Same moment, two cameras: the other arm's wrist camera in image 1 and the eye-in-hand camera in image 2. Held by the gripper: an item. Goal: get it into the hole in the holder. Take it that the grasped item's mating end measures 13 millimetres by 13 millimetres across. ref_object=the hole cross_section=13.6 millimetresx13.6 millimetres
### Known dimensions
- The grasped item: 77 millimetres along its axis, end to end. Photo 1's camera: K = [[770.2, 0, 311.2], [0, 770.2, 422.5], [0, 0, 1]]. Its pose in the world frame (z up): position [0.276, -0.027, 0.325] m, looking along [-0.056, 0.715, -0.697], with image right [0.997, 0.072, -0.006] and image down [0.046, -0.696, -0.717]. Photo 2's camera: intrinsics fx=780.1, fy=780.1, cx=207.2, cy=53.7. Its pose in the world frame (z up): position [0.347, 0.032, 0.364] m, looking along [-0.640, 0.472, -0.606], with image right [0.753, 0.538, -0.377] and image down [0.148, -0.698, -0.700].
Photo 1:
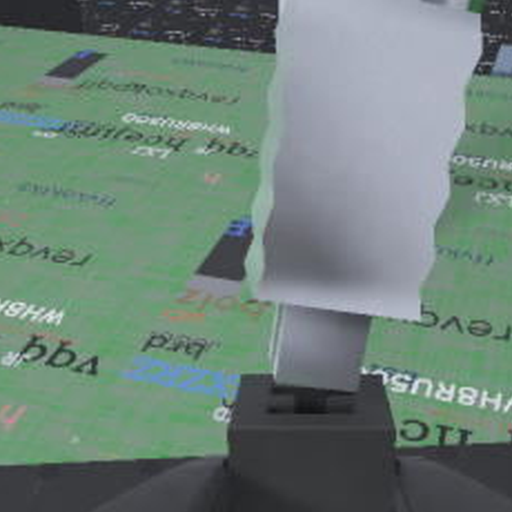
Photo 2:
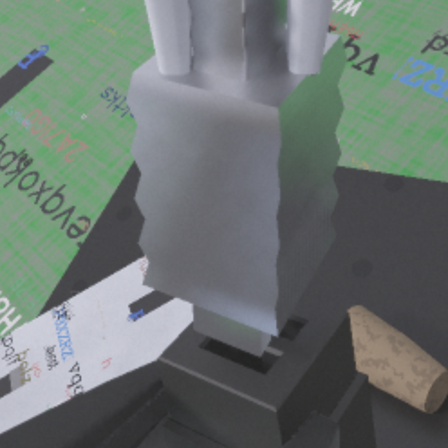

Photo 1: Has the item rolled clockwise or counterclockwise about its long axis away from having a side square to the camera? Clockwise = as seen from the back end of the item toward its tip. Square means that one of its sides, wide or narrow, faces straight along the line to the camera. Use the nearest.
Counterclockwise
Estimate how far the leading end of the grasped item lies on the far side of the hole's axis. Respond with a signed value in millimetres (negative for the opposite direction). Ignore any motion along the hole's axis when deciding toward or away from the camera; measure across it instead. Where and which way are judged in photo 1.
-1.9
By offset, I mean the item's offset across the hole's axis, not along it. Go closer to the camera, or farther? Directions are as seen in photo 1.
Farther.
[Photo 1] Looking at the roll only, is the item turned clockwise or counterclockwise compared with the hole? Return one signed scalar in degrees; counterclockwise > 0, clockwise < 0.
8
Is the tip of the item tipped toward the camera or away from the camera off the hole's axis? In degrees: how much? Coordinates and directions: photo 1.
0°
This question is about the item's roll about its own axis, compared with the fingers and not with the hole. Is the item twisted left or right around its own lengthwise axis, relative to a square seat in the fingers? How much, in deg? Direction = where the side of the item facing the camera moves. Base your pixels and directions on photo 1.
Left, 27°
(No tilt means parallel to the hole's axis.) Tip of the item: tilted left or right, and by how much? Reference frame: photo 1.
Left by 10°
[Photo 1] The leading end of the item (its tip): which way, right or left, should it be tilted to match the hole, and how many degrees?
Right, 10°
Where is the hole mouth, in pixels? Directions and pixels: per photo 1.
(311, 397)
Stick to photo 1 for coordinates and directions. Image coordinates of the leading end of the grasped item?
(310, 374)
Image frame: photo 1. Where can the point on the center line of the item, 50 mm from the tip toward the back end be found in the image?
(370, 36)
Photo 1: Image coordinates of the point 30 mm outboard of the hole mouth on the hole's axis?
(311, 213)
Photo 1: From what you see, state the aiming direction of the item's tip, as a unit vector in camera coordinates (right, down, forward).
[-0.17, 0.92, 0.37]
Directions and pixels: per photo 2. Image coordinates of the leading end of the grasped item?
(243, 319)
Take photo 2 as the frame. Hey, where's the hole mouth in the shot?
(253, 333)
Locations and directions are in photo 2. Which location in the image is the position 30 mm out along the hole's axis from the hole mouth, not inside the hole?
(228, 194)
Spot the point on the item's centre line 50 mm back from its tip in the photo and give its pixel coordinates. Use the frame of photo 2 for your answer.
(241, 75)
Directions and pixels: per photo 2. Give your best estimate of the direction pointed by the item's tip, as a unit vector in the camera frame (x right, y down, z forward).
[0.03, 0.89, 0.46]
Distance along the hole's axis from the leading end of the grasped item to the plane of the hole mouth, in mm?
4.7 mm
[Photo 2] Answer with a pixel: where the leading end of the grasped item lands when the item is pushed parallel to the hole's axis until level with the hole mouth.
(247, 340)
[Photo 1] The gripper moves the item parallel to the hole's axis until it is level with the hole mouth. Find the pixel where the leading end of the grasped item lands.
(310, 401)
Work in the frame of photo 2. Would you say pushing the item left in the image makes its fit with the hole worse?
Yes
